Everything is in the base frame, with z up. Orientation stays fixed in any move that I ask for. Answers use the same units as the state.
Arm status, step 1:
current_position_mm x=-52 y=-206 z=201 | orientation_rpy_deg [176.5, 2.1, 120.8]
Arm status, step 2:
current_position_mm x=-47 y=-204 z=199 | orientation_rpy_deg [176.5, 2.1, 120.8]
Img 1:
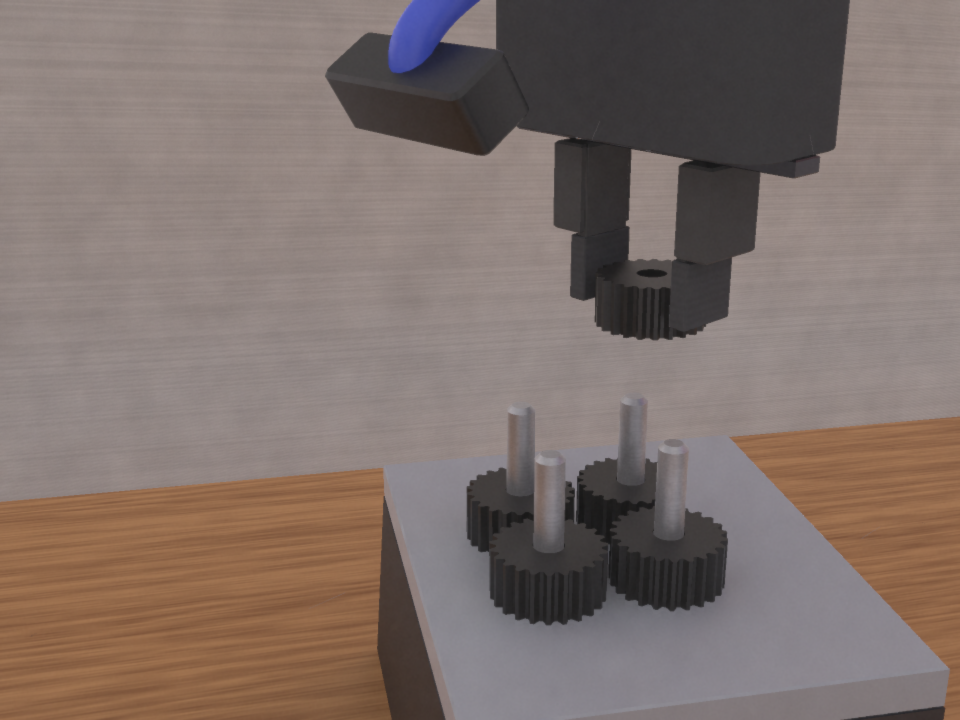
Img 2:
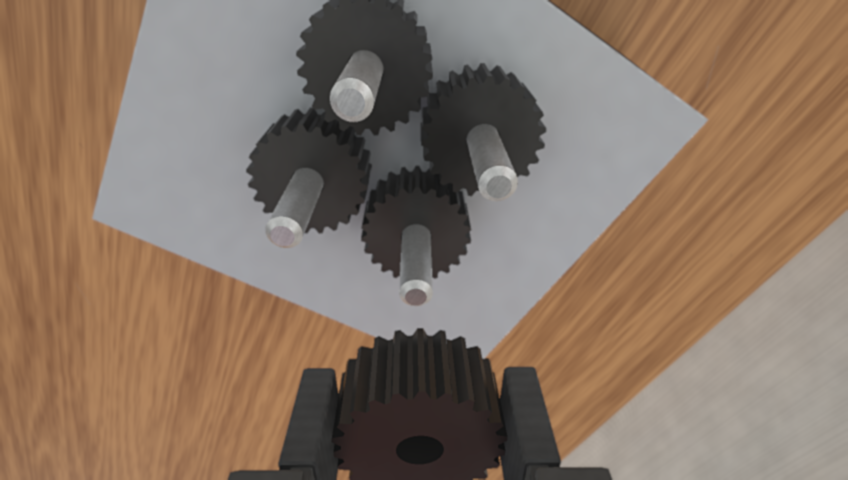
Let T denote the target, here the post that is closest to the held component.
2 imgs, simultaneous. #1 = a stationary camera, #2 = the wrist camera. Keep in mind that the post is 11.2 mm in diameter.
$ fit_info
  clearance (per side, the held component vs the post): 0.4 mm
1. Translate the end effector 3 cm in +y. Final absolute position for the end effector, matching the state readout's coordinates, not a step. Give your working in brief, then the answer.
Now at x=-47 y=-204 z=199
Move by x=0 y=30 z=0
x: -47 + 0 = -47
y: -204 + 30 = -174
z: 199 + 0 = 199
Answer: x=-47 y=-174 z=199

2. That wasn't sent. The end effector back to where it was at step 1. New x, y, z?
x=-52 y=-206 z=201
